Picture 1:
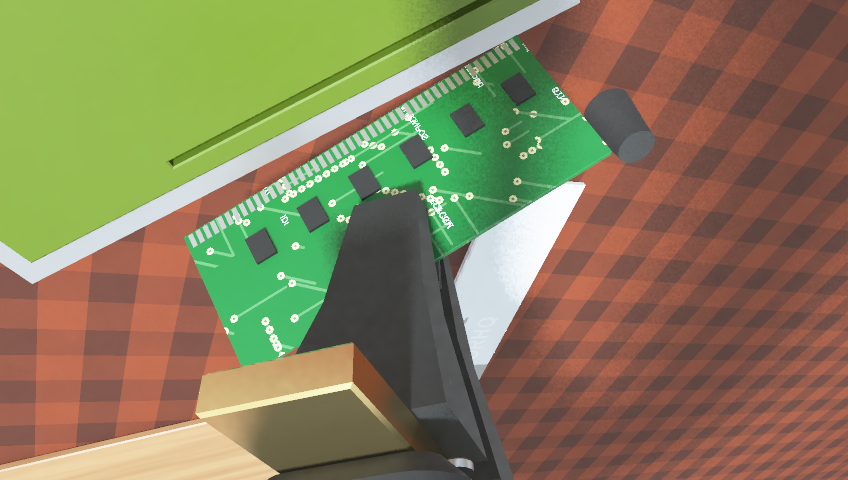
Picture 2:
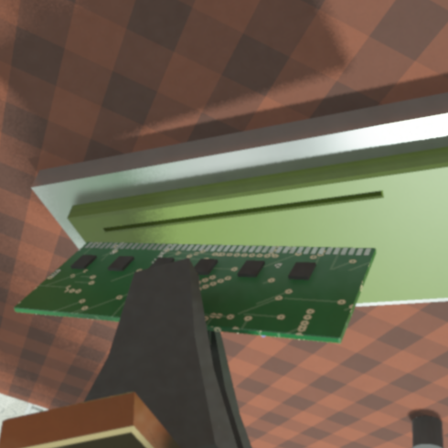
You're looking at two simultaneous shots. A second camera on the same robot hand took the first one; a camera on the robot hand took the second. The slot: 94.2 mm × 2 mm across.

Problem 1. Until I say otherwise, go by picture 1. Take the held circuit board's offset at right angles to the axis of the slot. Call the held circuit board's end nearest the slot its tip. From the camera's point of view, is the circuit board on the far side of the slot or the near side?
The far side
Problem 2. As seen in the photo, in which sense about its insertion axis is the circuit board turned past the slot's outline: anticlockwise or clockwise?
clockwise
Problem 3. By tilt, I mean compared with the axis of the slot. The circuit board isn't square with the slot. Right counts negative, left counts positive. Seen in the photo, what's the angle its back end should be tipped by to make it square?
11°
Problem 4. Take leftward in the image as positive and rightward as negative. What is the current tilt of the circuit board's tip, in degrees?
11°
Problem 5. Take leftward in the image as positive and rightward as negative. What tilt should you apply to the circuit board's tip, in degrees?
-11°
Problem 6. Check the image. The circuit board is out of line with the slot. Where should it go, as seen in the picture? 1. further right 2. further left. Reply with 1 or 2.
2
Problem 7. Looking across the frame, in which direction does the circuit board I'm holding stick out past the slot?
To the right.
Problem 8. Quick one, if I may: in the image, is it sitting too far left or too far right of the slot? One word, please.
right
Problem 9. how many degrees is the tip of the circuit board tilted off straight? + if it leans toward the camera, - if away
+19°
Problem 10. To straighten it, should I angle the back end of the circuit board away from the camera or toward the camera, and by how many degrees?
Toward the camera, 19 degrees
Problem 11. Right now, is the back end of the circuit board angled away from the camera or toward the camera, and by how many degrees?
Away from the camera, 19 degrees
